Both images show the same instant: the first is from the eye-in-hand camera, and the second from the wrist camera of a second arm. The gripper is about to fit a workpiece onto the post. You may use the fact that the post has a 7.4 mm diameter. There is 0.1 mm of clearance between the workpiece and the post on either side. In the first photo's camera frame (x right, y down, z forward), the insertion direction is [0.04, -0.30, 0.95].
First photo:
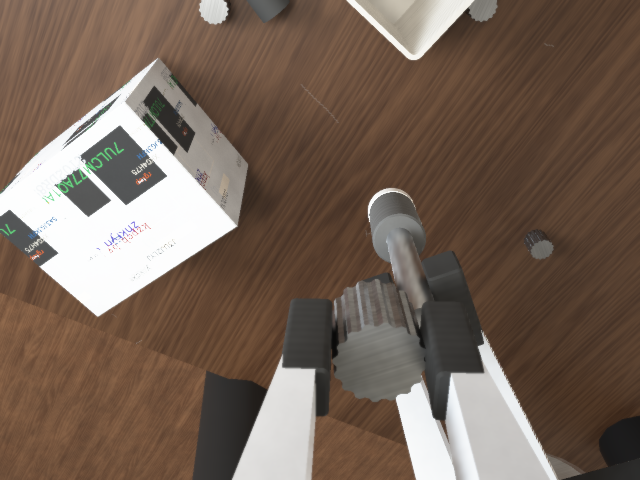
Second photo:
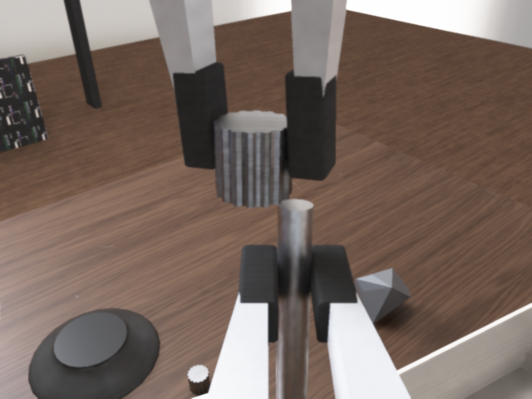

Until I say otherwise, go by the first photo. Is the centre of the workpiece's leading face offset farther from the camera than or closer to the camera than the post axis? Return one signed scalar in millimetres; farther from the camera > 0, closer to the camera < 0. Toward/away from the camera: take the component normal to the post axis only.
-4.2
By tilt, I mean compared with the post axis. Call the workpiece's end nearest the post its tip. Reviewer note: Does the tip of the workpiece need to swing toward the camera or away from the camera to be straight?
The tip needs to swing 7° away from the camera.
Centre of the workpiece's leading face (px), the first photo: (372, 316)
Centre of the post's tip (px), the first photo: (422, 324)
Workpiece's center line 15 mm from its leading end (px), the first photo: (379, 361)
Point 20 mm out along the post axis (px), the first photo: (437, 377)
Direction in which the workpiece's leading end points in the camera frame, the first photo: [-0.01, -0.40, 0.91]
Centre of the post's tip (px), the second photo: (295, 204)
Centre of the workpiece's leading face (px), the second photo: (253, 191)
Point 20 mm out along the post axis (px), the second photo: (297, 107)
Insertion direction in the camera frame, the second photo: [0.00, 0.95, 0.31]
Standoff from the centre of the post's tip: 1.1 mm
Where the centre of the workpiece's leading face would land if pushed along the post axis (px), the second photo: (253, 196)
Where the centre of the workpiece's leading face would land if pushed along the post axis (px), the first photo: (371, 313)
